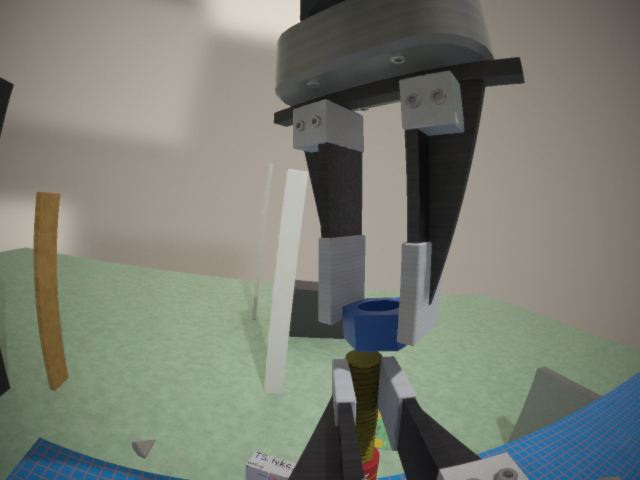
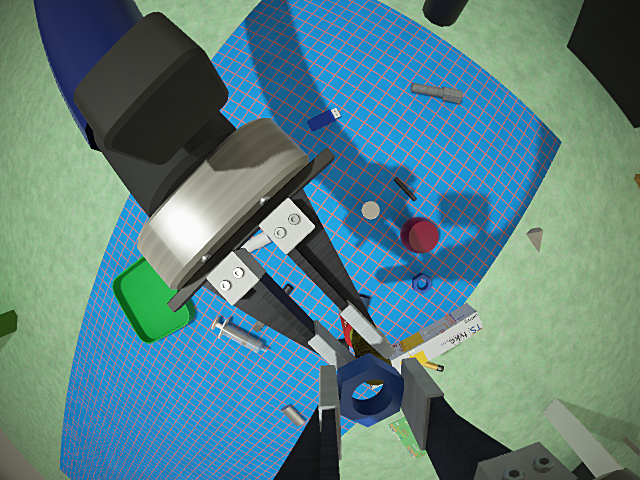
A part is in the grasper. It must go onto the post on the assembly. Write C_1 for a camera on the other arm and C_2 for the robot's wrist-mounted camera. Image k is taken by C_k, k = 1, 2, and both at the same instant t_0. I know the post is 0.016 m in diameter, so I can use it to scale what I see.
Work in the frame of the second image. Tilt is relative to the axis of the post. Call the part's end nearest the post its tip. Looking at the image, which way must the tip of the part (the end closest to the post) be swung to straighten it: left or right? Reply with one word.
right
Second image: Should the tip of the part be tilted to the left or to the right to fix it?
The tip should be tilted to the right.
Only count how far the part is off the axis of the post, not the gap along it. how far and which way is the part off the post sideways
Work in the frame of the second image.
6.8 mm left
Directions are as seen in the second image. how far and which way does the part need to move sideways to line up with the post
6.8 mm right
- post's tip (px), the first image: (364, 356)
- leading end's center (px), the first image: (381, 339)
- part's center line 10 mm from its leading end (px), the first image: (380, 314)
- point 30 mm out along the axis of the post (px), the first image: (366, 285)
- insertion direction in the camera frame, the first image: [0.00, 1.00, 0.08]
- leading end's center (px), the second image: (364, 383)
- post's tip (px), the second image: (376, 371)
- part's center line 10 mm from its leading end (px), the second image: (370, 393)
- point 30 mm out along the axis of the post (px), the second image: (390, 404)
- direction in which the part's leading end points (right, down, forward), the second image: [-0.09, 0.00, 1.00]
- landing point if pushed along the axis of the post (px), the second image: (362, 374)
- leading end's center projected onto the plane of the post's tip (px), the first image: (379, 359)
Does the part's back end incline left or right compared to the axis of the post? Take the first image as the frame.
left
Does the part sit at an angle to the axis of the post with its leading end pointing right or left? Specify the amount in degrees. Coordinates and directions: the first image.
4.8° right
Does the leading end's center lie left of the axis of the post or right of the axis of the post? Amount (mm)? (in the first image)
6.3 mm right
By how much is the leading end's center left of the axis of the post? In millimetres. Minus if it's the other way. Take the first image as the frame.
-6.3
